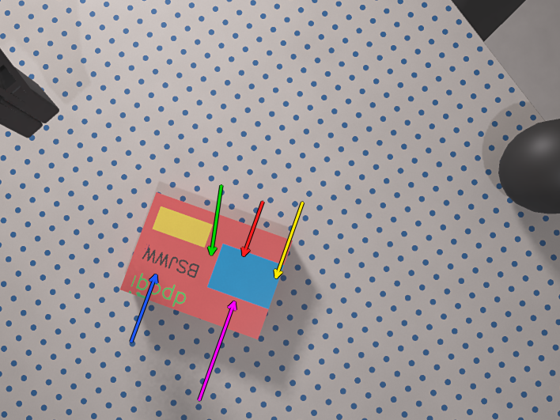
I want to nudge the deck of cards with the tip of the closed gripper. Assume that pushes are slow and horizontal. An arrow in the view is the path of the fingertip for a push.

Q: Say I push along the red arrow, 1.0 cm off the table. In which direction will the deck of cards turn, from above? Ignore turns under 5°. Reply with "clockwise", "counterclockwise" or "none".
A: clockwise

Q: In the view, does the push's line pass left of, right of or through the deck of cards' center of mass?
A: Right of it

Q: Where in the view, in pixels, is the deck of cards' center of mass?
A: (208, 264)
